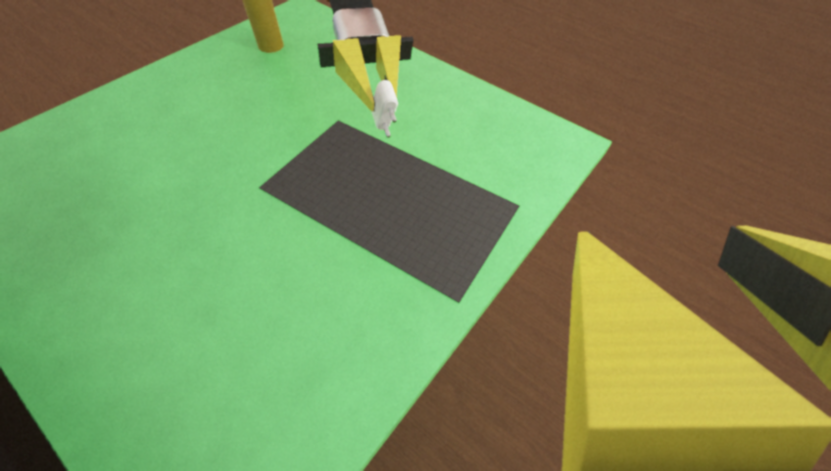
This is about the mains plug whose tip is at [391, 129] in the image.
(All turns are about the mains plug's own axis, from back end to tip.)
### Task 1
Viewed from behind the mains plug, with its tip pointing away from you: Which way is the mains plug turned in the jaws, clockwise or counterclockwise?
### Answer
counterclockwise
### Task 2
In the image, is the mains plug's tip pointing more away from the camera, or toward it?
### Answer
toward
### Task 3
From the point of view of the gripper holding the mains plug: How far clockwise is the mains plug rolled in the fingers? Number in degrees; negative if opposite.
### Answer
-13
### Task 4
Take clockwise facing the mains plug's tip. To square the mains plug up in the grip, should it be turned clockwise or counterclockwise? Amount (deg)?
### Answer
counterclockwise, 13 deg
